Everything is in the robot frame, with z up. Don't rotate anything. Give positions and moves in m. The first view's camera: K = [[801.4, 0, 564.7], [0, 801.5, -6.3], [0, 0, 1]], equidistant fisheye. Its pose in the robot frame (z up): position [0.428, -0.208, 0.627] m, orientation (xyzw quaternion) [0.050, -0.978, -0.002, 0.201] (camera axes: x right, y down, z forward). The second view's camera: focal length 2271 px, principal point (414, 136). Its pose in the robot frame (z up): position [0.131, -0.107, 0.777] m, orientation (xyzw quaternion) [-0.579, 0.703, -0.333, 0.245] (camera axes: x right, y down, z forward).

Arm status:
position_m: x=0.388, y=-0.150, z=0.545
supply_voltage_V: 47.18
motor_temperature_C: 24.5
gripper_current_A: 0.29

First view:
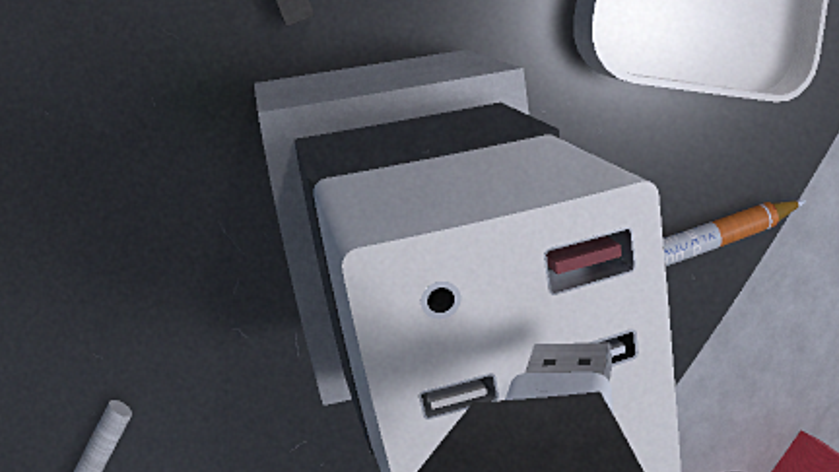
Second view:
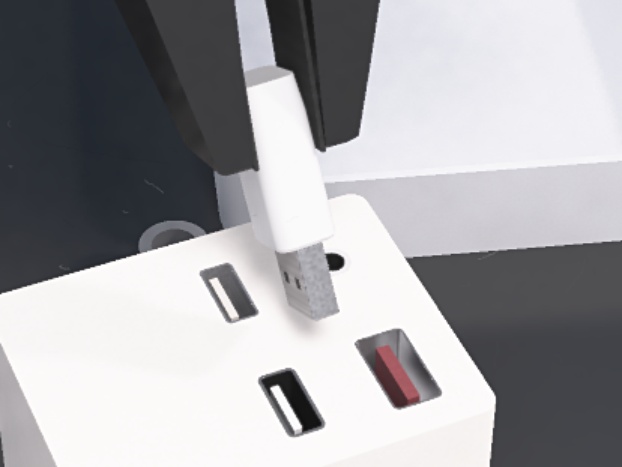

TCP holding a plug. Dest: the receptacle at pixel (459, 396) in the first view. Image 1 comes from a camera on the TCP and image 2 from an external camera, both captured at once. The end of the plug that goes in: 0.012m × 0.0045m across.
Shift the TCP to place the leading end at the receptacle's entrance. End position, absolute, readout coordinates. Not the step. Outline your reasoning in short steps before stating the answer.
Now at x=0.388, y=-0.150, z=0.545
Move by x=0.015, y=0.011, z=-0.009
x: 0.388 + 0.015 = 0.403
y: -0.150 + 0.011 = -0.139
z: 0.545 - 0.009 = 0.536
=> x=0.403, y=-0.139, z=0.536
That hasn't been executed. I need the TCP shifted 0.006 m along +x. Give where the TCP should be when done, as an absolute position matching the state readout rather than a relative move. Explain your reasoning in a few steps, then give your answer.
Now at x=0.388, y=-0.150, z=0.545
Move by x=0.006, y=0.000, z=0.000
x: 0.388 + 0.006 = 0.394
y: -0.150 + 0.000 = -0.150
z: 0.545 + 0.000 = 0.545
=> x=0.394, y=-0.150, z=0.545
